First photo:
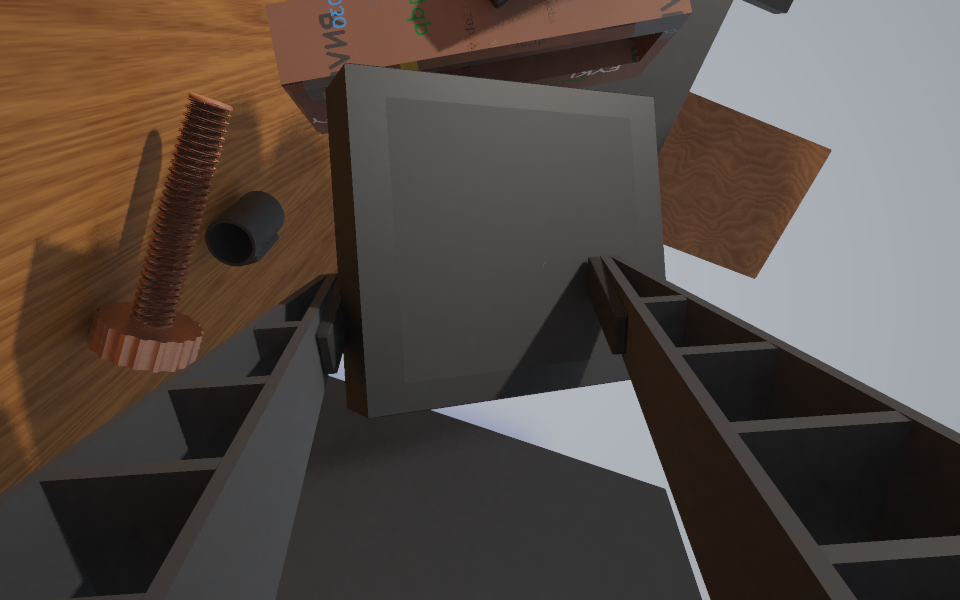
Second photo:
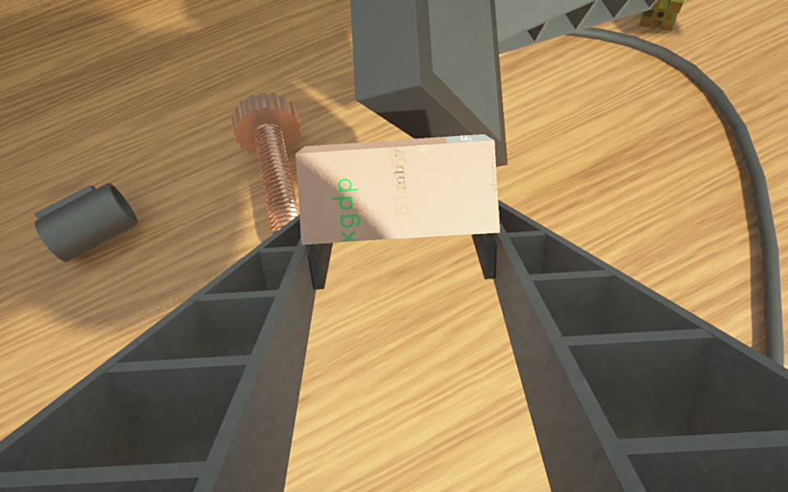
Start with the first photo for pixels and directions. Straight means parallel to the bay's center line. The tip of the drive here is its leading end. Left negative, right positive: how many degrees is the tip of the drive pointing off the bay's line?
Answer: 7°

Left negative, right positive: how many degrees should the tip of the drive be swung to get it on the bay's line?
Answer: -7°

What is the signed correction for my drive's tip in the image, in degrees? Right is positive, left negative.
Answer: -7°

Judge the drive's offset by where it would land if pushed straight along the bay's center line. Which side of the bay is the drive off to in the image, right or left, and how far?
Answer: Right, 1.1 mm

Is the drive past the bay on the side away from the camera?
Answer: No

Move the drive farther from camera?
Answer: Yes
